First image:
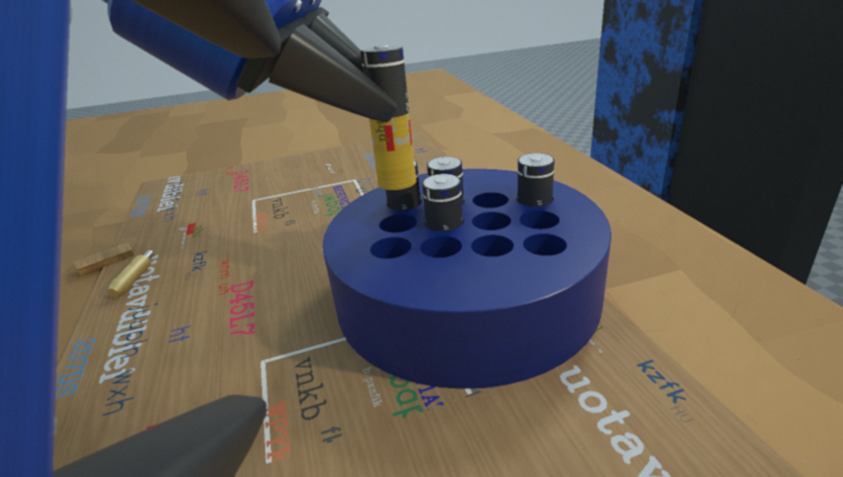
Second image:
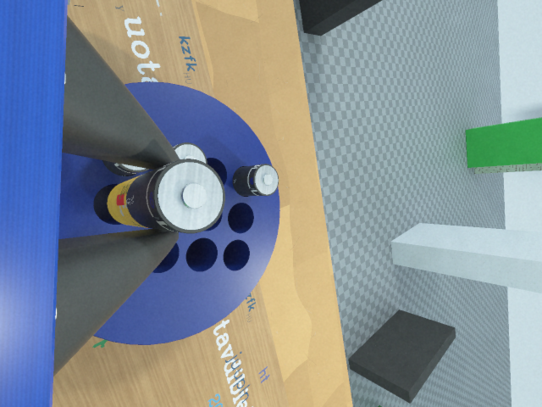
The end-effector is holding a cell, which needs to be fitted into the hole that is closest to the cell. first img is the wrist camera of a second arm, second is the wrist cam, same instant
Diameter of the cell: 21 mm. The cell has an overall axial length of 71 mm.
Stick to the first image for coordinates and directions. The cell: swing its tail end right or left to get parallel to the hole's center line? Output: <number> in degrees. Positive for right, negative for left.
0

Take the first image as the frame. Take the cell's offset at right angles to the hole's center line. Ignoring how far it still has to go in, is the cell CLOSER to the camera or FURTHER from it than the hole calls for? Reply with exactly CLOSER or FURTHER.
FURTHER

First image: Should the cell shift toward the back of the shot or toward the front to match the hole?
Toward the front

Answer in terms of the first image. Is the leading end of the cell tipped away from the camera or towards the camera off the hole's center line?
towards

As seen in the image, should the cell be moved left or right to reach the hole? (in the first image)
Left

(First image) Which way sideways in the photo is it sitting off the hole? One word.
right

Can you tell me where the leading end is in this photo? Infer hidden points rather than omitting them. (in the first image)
[396, 183]

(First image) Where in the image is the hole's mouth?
[398, 223]

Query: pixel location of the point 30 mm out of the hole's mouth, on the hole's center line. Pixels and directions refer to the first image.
[392, 174]

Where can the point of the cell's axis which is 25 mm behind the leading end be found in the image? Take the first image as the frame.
[391, 138]

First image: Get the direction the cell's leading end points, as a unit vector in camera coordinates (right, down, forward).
[0.07, 0.89, 0.45]

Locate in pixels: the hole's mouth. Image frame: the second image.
[117, 204]

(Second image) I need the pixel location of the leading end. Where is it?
[132, 203]

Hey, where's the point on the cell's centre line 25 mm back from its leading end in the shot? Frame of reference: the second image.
[147, 201]

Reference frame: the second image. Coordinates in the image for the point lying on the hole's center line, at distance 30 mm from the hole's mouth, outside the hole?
[130, 206]

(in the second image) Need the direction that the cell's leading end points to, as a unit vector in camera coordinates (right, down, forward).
[-0.63, 0.03, 0.78]

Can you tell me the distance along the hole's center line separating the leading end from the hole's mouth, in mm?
24.3

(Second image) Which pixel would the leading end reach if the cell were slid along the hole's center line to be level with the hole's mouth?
[121, 202]

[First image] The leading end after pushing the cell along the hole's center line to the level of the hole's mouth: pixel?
[401, 222]
